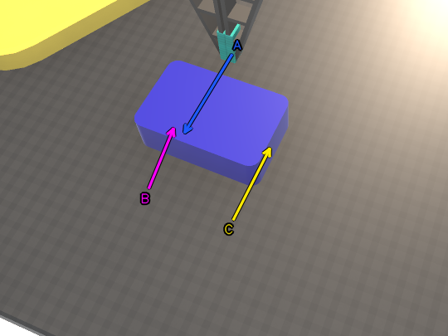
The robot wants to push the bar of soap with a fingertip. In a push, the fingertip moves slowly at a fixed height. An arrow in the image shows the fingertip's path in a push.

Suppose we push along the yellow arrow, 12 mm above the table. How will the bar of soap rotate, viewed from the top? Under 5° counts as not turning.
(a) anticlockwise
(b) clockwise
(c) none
a
